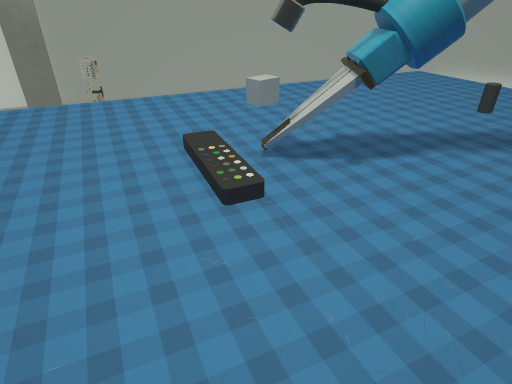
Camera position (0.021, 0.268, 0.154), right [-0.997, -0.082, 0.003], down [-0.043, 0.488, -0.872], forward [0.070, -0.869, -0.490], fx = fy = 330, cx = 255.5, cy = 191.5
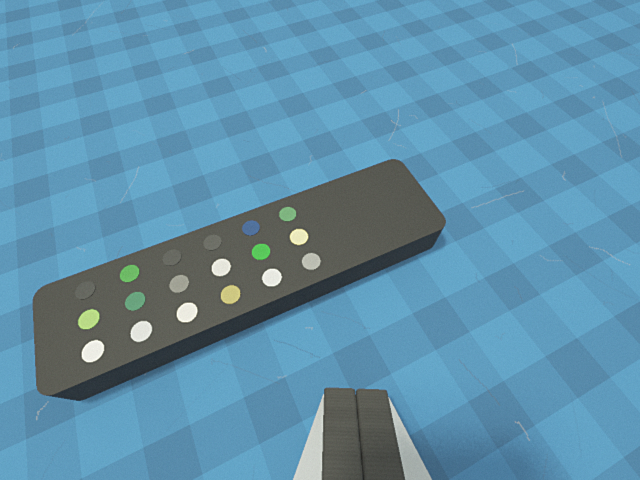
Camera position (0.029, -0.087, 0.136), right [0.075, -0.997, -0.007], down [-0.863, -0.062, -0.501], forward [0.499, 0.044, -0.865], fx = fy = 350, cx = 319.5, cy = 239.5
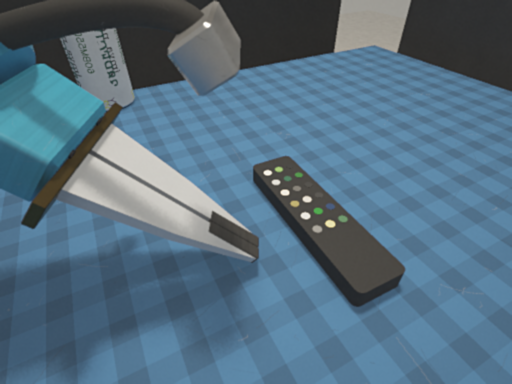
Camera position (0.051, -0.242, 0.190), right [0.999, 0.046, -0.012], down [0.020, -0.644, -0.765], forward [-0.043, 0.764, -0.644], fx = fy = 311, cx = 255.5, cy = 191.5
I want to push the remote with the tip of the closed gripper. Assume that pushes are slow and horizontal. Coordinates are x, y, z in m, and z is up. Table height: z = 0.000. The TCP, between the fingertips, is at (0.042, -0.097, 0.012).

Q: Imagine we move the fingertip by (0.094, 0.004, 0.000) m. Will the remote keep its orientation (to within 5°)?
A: No

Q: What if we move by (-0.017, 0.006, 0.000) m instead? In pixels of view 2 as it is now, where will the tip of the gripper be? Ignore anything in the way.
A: (335, 458)

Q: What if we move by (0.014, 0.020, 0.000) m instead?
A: (298, 347)

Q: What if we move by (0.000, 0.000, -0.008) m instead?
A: (353, 399)

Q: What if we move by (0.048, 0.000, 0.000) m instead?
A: (359, 263)
